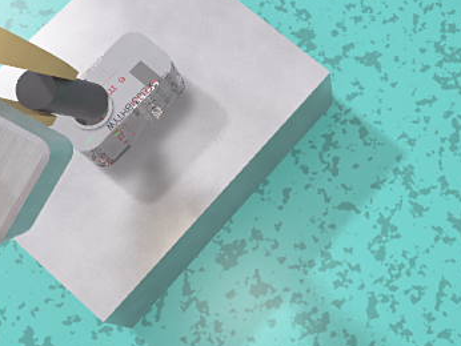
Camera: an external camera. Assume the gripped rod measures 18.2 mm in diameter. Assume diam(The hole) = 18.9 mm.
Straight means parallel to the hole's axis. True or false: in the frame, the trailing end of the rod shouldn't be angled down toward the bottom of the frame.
True

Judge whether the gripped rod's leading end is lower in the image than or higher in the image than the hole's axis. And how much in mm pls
lower, 4 mm

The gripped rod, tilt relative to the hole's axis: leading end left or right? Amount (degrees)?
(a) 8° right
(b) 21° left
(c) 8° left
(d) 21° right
a

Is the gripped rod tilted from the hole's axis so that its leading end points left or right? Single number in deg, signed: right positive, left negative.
8

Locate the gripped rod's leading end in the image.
(91, 101)

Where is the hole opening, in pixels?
(90, 108)

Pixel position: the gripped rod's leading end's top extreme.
(91, 82)

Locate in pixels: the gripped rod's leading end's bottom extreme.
(91, 119)

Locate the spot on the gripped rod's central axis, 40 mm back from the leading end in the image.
(47, 91)

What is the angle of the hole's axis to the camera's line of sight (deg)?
27°

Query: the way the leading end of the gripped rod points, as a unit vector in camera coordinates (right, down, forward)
[0.13, 0.09, 0.99]

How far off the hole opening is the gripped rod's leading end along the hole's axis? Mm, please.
24 mm

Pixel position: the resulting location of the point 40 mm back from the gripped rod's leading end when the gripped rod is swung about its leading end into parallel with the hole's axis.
(61, 70)

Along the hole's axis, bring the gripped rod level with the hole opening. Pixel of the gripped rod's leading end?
(106, 116)
